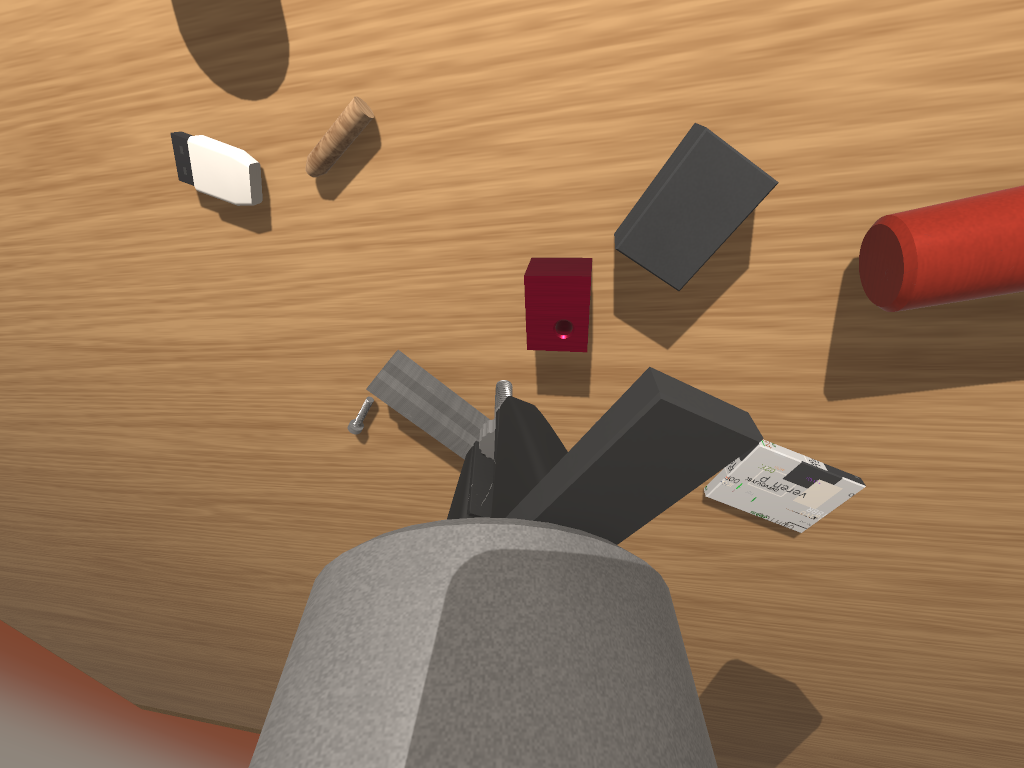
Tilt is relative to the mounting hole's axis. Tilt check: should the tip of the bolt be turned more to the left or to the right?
right

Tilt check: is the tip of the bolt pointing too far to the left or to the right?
left

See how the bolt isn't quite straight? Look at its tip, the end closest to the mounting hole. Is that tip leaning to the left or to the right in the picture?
Left

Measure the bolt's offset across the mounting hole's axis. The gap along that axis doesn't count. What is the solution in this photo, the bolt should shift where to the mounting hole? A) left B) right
B

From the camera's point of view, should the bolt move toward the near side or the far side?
Toward the near side.

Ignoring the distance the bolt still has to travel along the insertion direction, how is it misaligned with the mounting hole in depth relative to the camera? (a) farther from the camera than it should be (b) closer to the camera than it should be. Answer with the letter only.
a

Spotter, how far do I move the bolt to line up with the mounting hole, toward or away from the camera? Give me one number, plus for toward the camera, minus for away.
+16.1 mm
